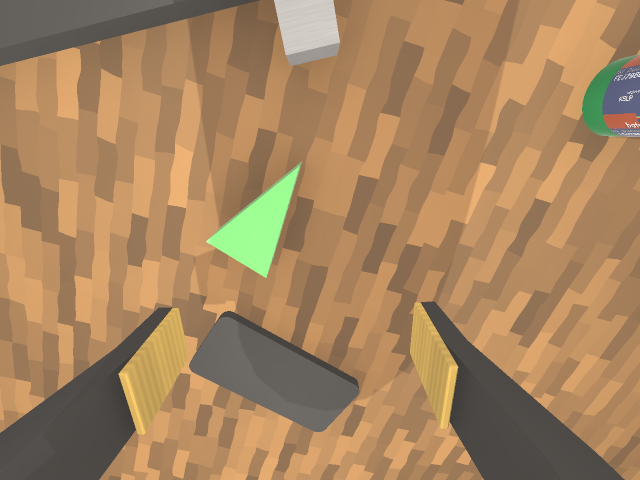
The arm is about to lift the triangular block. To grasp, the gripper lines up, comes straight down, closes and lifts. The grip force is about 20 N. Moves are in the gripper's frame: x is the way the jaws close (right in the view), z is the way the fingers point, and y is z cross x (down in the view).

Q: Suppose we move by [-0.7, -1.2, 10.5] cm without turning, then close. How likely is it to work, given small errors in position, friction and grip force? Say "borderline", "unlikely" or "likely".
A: unlikely

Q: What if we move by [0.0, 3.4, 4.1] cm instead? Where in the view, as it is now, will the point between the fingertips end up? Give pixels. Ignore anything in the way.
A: [305, 335]

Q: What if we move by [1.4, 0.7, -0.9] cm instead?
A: [335, 362]

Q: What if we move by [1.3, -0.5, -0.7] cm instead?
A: [332, 329]

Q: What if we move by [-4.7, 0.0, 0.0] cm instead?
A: [175, 333]
